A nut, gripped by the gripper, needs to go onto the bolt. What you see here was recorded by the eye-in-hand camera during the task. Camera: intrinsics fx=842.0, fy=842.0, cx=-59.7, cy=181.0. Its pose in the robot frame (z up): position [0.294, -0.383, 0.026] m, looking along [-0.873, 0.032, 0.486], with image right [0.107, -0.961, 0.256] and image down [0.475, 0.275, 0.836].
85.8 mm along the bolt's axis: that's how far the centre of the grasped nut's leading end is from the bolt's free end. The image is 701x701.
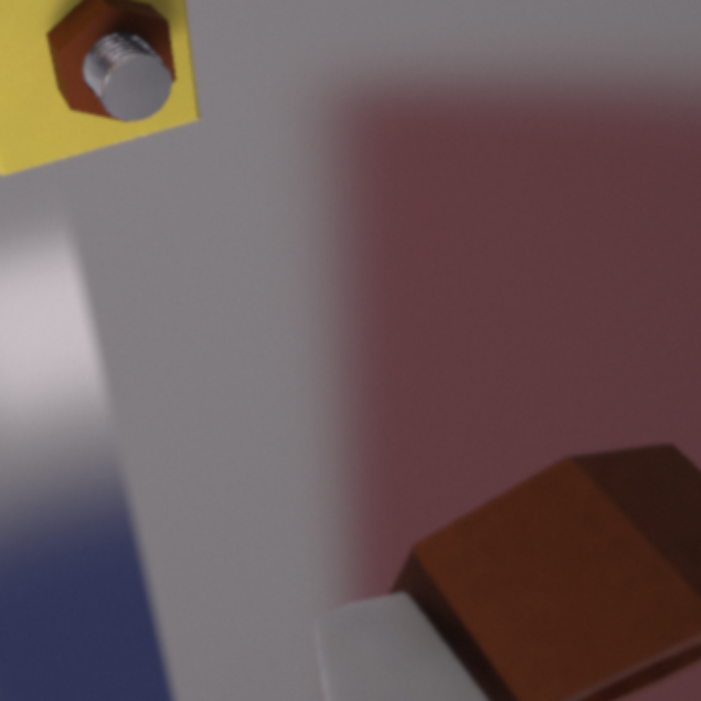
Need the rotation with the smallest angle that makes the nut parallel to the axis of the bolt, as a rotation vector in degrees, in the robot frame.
[0, 15, 7]

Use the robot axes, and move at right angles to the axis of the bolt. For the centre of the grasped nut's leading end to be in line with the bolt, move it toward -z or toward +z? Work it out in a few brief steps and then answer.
Move to the right ≈ 0.1 mm, along [0.00, -0.97, 0.26]
Move toward the bottom of the picture ≈ 2.0 mm, along [0.00, 0.26, 0.97]
z: 0.1 × 0.26 + 2.0 × 0.97 = 2.0 mm
=> +z

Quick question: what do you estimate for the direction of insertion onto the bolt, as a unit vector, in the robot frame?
[-1.00, 0.00, 0.00]

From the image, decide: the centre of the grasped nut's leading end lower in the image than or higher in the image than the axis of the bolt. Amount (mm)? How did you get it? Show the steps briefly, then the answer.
Leading end at (517, 525), bolt at (137, 89)
Gap along the axis ≈ 85.8 mm
Pushed straight on, it lands at (138, 78)
Its miss has a component of 11.6 px toward the top of the picture
Scale that way ≈ 5.86 px/mm
Offset = 11.6 / 5.86 = 2.0 mm
=> Higher, 2.0 mm

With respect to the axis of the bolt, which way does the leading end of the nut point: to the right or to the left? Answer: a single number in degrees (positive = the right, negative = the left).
-10

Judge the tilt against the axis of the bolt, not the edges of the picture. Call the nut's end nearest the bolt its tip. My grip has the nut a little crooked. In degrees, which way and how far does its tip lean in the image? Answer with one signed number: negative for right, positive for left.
10°

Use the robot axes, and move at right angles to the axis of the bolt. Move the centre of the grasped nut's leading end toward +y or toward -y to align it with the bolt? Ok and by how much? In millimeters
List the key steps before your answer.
Move to the right ≈ 0.1 mm, along [0.00, -0.97, 0.26]
Move toward the bottom of the picture ≈ 2.0 mm, along [0.00, 0.26, 0.97]
y: 0.1 × -0.97 + 2.0 × 0.26 = 0.4 mm
=> +y, 0.4 mm

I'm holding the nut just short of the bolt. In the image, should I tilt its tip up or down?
Down
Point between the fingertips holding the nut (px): (559, 579)
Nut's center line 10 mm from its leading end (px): (640, 675)
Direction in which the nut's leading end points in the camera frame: [-0.28, -0.65, 0.71]
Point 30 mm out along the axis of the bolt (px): (209, 177)
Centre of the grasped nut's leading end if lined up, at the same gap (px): (508, 543)
